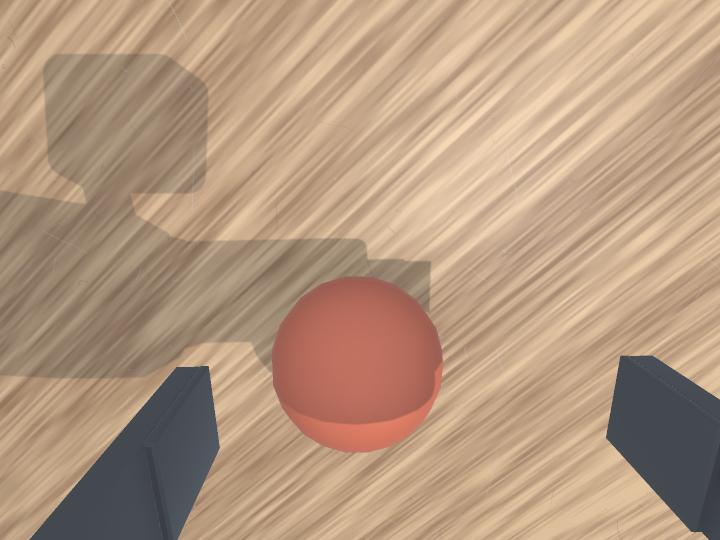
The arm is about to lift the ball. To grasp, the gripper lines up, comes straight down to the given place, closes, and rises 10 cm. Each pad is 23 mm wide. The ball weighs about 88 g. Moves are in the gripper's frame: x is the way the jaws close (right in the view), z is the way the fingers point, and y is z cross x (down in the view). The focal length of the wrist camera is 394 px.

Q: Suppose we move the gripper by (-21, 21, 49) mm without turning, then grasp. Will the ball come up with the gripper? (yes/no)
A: yes

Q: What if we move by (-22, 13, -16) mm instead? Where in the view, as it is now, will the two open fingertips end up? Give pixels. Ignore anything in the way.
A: (90, 509) and (545, 496)

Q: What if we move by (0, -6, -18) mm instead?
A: (180, 436) and (673, 423)

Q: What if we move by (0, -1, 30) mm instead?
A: (247, 347) and (551, 340)

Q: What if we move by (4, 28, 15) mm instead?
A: (256, 458) and (577, 450)

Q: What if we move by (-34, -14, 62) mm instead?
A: (176, 278) and (427, 273)
